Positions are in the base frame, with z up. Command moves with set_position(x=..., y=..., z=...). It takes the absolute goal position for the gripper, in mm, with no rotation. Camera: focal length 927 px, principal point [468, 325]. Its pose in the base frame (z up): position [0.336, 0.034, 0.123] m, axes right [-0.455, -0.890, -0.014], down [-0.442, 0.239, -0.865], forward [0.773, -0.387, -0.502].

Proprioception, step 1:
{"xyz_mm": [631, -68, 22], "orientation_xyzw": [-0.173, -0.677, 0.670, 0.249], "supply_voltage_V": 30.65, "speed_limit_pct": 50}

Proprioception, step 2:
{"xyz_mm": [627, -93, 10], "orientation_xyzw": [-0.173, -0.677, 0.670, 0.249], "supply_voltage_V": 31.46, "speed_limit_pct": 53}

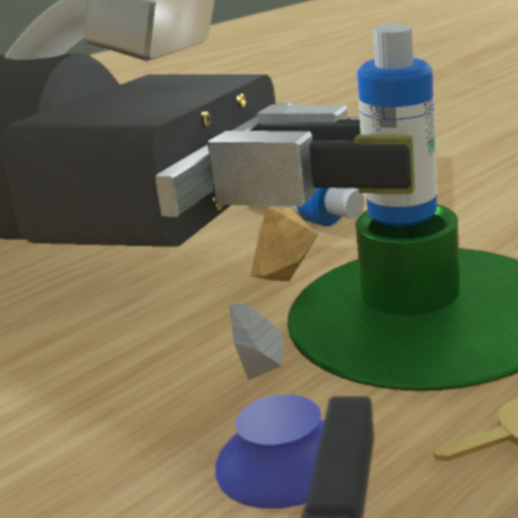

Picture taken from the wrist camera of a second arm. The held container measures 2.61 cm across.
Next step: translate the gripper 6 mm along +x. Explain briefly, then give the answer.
Now at [627, -93, 10]
Move by [6, 0, 0]
x: 627 + 6 = 633
y: -93 + 0 = -93
z: 10 + 0 = 10
=> set_position(x=633, y=-93, z=10)

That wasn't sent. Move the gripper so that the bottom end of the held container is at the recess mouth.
set_position(x=626, y=-94, z=8)
